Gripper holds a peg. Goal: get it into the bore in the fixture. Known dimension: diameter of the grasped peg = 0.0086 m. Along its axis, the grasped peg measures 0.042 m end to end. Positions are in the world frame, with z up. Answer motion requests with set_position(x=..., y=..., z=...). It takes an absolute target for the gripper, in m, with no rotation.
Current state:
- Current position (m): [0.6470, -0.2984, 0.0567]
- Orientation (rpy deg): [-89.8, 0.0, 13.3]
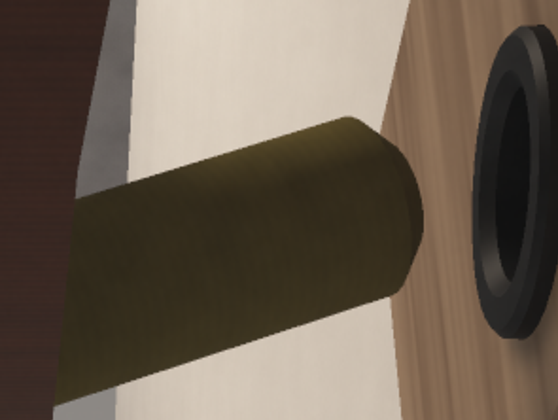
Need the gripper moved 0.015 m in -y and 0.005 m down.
set_position(x=0.6470, y=-0.3134, z=0.0517)
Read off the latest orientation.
[-89.8, 0.0, 13.3]
